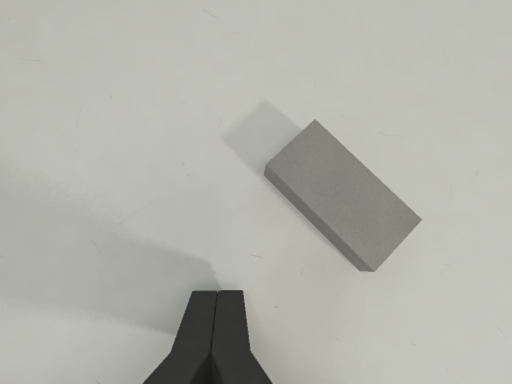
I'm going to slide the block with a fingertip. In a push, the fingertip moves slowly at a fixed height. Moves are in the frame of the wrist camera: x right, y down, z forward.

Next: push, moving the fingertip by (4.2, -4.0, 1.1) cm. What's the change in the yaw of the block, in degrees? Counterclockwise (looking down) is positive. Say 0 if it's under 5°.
0

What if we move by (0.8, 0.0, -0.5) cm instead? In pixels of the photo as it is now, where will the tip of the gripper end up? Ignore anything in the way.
(238, 320)
